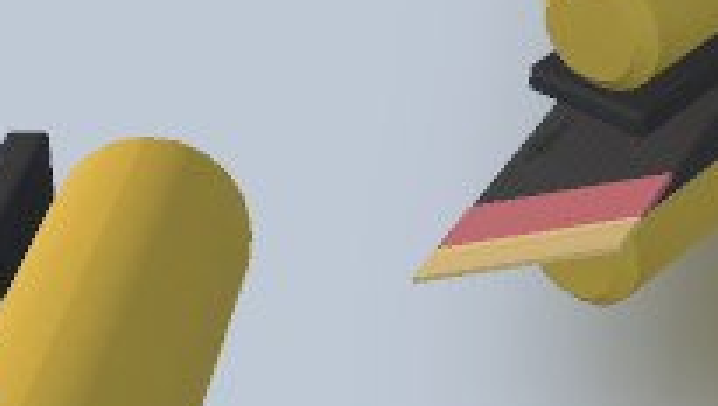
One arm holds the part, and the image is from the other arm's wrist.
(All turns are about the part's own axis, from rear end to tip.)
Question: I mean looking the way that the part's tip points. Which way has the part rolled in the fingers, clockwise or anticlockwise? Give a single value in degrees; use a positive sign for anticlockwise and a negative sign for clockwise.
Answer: -27
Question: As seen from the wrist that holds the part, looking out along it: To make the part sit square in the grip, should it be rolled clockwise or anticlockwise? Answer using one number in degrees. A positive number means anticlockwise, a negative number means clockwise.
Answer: +27
